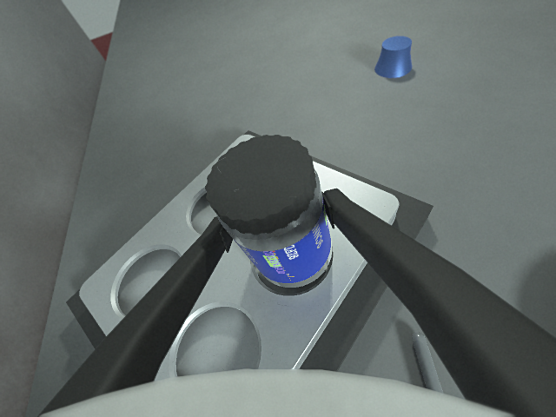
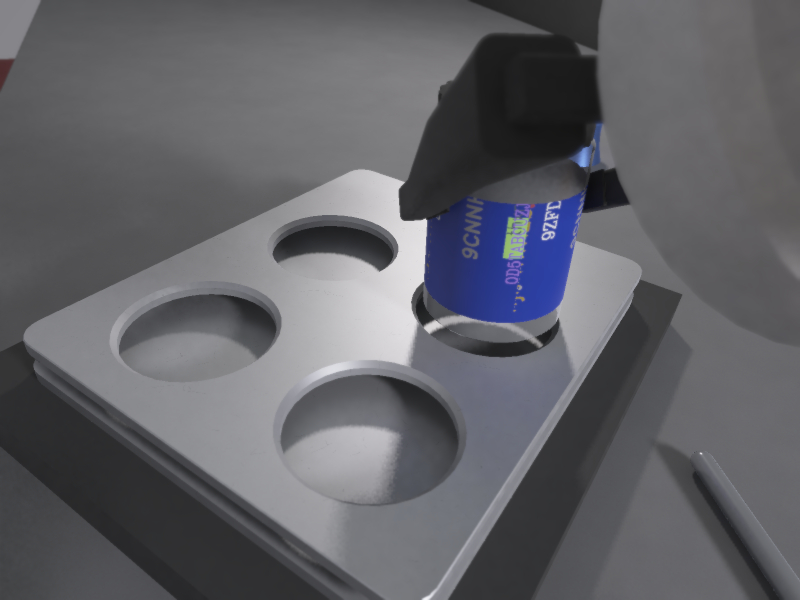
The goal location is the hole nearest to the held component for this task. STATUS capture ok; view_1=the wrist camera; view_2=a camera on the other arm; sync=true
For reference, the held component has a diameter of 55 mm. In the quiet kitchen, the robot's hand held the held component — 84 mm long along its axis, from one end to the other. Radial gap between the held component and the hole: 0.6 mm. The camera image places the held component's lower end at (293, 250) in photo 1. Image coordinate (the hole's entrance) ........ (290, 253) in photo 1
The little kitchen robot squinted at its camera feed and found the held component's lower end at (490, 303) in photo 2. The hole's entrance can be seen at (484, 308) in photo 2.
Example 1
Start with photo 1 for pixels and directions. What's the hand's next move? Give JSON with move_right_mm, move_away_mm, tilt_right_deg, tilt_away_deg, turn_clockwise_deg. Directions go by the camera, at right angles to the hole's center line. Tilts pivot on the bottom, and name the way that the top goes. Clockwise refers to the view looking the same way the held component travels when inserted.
{"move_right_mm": -2.7, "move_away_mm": -0.7, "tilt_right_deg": 2, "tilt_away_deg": -2, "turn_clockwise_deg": 0}
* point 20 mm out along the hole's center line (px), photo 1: (285, 241)
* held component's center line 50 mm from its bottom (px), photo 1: (275, 212)
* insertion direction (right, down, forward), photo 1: [0.20, 0.55, 0.81]
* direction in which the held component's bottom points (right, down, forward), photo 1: [0.25, 0.56, 0.79]
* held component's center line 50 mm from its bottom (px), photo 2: (505, 189)
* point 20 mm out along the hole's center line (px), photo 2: (492, 267)
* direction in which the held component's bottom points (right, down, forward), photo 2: [-0.02, 0.82, 0.57]
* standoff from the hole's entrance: 1.4 mm
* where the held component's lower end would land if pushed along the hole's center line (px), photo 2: (489, 306)
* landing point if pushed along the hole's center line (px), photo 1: (293, 251)
